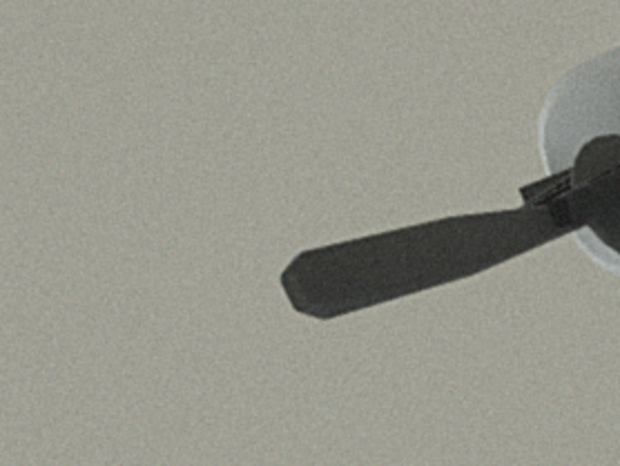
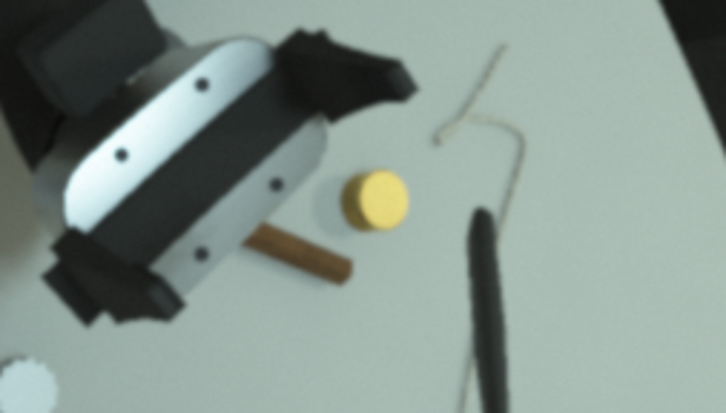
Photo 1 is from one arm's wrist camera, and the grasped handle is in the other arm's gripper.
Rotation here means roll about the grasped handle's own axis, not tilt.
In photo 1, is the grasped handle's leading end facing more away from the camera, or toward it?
Toward
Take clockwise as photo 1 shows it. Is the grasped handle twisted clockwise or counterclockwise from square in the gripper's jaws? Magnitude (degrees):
Counterclockwise, 12°
